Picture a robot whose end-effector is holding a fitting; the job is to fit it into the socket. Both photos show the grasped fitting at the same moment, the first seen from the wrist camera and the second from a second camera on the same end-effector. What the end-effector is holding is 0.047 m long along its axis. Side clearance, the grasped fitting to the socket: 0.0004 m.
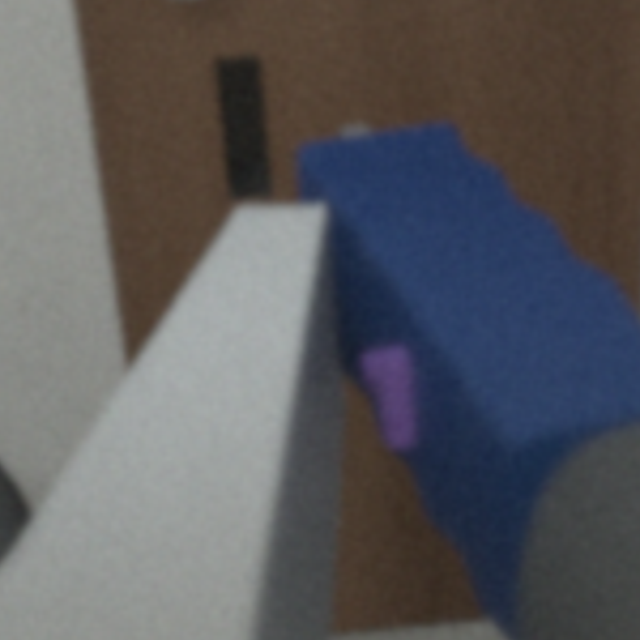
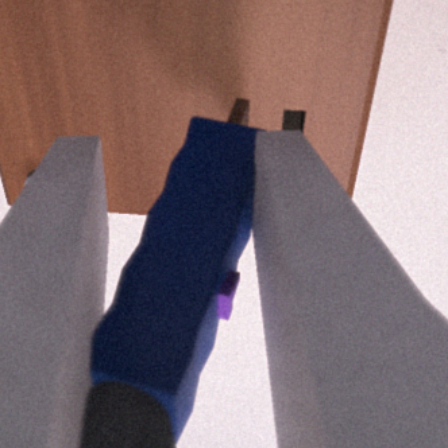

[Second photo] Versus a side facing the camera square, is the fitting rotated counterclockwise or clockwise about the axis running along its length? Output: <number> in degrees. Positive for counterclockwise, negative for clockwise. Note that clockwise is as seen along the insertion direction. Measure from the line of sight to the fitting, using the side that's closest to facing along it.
+13
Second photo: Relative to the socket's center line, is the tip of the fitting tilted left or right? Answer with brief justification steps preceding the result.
Tip at (242, 121)
30 mm back along its center line: (136, 393)
If it were straight, that would be at (220, 403)
The difference has a component of 86.0 px left
At about 14.02 px/mm, that's 86.0 / 14.02 = 6.1 mm
Its rear end leans asin(6.1 / 30) = 12° that way, so its tip points right
Answer: Right
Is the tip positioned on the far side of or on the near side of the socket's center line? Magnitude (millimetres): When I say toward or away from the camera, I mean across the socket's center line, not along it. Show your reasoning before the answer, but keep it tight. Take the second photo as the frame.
The second photo: tip at (242, 121), socket at (291, 137)
The first photo: tip at (354, 187), socket at (244, 129)
Let g be the gap along the axis, d the offset away from the second photo's camera, and s the offset to the right in the second photo
s ≈ -4.8 mm
In the second photo it looks -1.5 mm out along the axis: 0.67 g + 0.74 d + 0.03 s = -1.5
In the first photo it looks 2.6 mm out along the axis: 0.35 g - 0.93 d + 0.12 s = 2.6
Solving: g = 1.2 mm, d = -3.0 mm
Answer: 3.0 mm to the near side
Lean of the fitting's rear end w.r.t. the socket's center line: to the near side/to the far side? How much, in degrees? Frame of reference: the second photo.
1 degree to the far side
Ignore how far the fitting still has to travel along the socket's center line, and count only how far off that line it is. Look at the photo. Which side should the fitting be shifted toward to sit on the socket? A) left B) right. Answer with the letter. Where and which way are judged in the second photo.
B
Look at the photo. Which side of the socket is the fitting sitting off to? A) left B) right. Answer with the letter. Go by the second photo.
A
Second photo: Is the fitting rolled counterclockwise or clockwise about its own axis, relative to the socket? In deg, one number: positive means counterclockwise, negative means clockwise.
0
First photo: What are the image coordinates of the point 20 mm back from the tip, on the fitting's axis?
(497, 371)
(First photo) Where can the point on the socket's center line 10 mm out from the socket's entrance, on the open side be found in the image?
(244, 215)
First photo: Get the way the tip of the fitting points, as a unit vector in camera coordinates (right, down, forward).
[-0.30, -0.40, 0.87]
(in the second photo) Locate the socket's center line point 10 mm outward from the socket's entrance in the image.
(291, 211)
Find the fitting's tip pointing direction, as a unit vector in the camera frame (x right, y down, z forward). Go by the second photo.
[0.33, -0.70, 0.63]
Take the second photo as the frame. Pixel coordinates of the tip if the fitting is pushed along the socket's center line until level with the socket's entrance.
(243, 113)
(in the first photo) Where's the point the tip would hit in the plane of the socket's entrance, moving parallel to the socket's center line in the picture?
(352, 176)
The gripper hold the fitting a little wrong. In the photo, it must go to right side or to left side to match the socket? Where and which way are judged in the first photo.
Left side
